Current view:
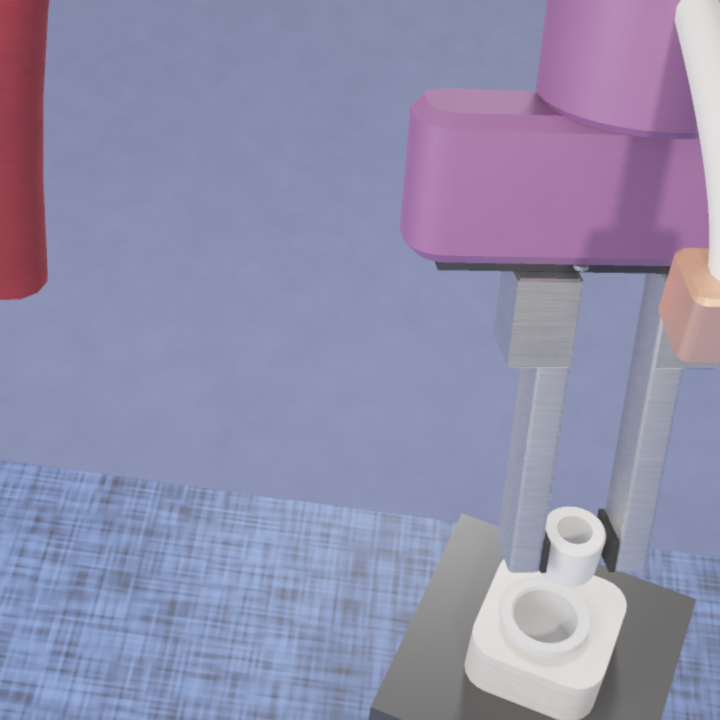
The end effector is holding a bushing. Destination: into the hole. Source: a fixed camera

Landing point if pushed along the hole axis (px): (548, 615)
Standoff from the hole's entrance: 35 mm
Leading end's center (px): (564, 562)
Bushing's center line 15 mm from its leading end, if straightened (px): (572, 537)
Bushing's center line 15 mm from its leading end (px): (572, 538)
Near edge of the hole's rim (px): (538, 639)
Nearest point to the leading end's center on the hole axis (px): (562, 561)
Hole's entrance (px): (546, 614)
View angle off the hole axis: 38°
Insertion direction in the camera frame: [-0.09, 0.72, 0.69]
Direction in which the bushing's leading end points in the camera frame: [-0.10, 0.71, 0.70]
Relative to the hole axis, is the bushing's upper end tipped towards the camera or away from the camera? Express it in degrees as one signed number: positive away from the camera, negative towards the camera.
0
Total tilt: 1°
